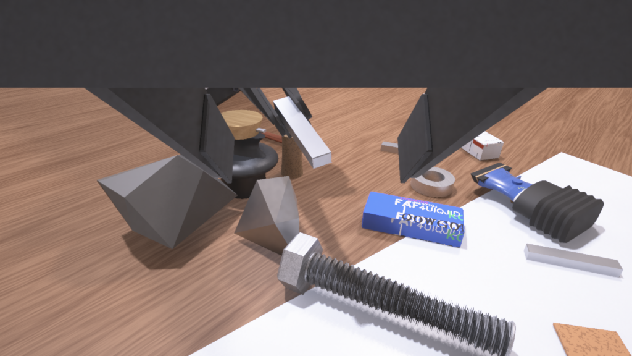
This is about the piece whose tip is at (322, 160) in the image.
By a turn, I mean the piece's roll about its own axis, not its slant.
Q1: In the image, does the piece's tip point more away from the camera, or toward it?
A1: toward
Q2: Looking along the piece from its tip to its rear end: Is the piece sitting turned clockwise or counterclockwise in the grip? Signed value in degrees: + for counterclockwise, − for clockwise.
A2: -20
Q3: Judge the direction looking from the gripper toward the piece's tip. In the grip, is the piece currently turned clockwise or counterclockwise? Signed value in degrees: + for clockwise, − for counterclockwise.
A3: -20
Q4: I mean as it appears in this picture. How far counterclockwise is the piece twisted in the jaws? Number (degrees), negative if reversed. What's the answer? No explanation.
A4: -20
